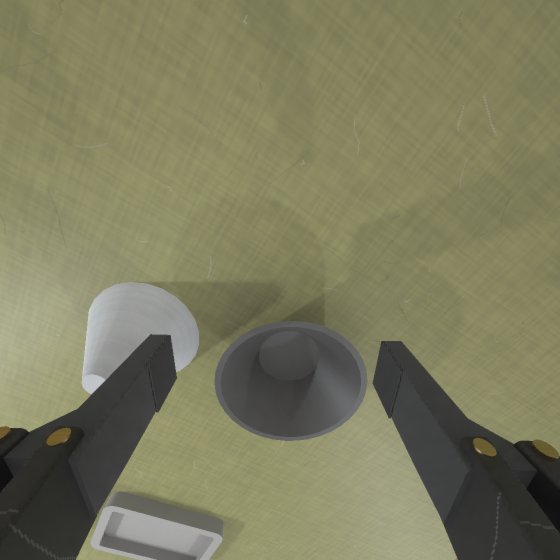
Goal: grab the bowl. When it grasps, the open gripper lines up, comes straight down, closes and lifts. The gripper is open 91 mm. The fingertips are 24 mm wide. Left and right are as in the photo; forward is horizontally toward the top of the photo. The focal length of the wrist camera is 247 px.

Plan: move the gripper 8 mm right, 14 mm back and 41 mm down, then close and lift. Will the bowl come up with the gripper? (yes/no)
yes
